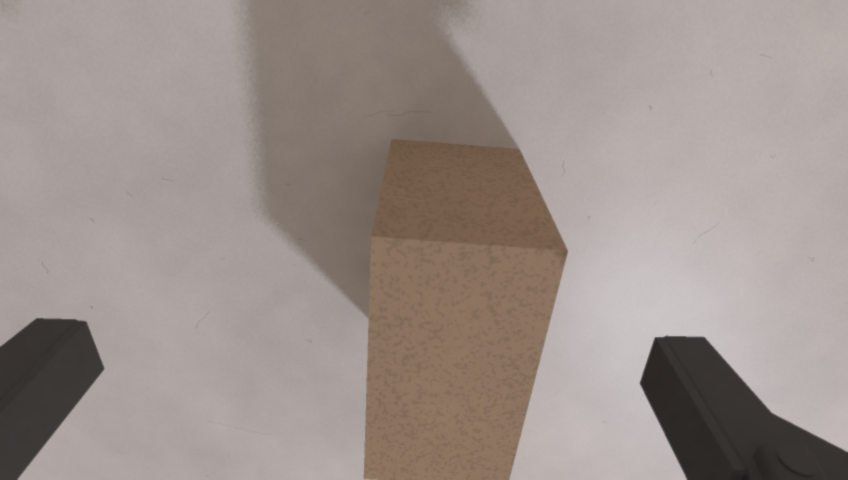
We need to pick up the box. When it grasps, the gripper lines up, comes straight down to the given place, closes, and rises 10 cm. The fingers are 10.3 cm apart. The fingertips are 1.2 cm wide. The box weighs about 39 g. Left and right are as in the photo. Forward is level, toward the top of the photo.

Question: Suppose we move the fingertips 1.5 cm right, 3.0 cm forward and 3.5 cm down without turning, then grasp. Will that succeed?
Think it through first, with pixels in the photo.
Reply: Open fingertips: (214, 129) and (684, 144)
Their height above the table: 3.3 cm
Way in: clear.
Between the pads: nothing. They close 0.6 cm to the side of it.
Answer: No.
